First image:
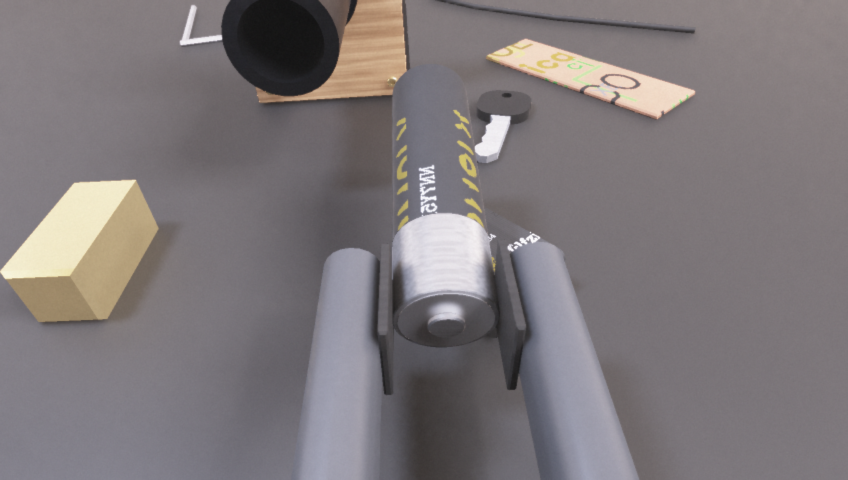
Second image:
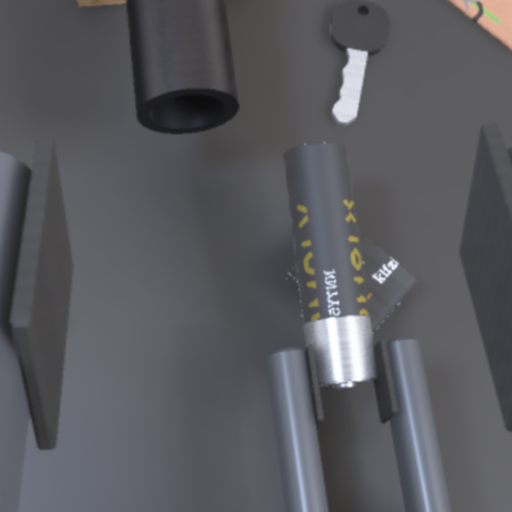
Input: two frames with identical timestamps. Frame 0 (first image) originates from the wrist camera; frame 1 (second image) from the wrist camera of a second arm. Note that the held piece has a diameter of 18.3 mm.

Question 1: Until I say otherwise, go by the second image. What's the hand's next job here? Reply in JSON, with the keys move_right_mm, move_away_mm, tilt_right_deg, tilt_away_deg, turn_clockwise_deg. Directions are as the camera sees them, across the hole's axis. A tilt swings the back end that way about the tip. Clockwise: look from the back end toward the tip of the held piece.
{"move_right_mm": -33.7, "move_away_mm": -16.6, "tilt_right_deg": 1, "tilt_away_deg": -9, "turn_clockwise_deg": 0}
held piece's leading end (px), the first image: (429, 96)
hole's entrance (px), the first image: (281, 42)
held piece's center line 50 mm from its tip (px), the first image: (441, 253)
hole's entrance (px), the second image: (188, 112)
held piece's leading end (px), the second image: (314, 150)
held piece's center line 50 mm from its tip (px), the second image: (337, 326)
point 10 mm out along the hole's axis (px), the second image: (191, 145)
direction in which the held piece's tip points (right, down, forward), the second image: [-0.10, -0.96, 0.26]
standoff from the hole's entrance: 10 mm
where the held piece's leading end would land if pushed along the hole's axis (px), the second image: (309, 120)
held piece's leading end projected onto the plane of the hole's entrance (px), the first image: (427, 80)
